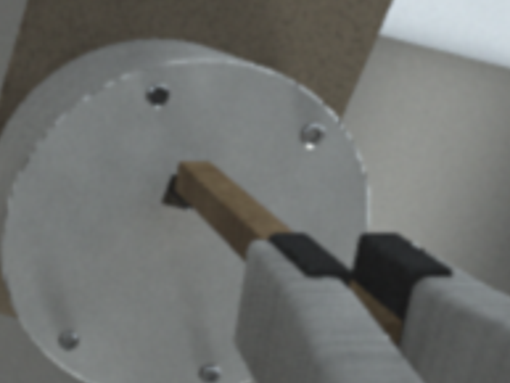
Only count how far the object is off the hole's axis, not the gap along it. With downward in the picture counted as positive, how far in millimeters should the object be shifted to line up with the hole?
+5 mm
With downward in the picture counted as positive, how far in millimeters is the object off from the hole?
-5 mm
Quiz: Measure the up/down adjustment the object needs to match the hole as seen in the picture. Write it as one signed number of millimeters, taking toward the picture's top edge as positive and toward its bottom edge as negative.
-5 mm
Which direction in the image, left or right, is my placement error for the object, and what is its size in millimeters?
Right, 2 mm
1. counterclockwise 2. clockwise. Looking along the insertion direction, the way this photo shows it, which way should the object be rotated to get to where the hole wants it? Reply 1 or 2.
2
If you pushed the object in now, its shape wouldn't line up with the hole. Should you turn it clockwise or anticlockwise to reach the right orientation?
Turn it clockwise.
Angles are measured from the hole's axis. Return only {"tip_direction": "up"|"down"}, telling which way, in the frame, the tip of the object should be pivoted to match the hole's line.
{"tip_direction": "down"}
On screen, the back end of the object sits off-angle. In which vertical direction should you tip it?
Up
